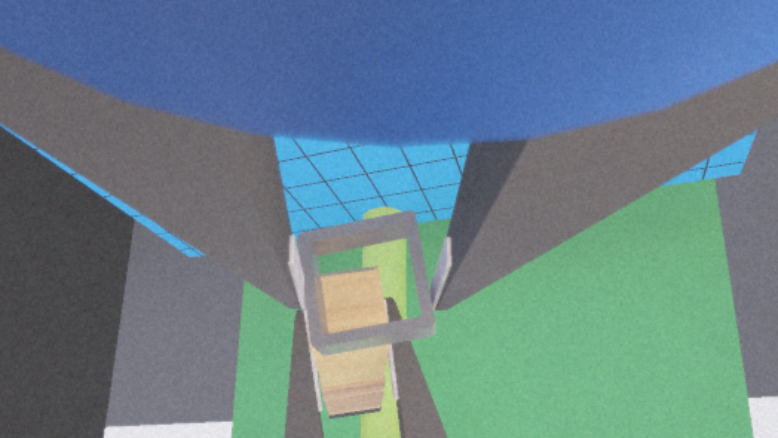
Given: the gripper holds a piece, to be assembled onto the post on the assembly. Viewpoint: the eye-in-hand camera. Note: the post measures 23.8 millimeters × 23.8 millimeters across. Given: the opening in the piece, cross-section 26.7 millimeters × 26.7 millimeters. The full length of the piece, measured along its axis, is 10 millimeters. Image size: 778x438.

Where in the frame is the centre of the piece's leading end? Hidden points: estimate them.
(369, 290)
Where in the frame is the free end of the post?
(345, 305)
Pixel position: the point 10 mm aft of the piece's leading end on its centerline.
(364, 278)
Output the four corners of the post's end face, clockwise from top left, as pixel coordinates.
(308, 278), (373, 269), (383, 331), (316, 341)
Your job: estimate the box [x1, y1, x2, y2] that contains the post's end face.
[308, 269, 383, 341]
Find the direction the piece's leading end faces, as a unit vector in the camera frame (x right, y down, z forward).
[0.15, 0.20, 0.97]
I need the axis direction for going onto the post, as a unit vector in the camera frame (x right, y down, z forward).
[-0.01, 0.24, 0.97]
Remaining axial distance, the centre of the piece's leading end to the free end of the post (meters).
0.011 m
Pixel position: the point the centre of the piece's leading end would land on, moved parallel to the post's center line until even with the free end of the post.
(368, 302)
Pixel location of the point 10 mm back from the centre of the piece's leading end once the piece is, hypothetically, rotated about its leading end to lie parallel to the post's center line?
(370, 277)
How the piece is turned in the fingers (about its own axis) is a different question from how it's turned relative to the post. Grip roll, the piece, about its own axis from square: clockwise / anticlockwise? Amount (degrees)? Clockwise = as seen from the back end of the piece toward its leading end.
anticlockwise, 9 degrees
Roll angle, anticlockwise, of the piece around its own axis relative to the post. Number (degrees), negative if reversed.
0
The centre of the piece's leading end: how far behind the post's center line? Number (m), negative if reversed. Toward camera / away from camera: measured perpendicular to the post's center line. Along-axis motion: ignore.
0.001
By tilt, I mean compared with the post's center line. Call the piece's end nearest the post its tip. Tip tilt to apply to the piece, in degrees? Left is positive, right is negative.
+9°
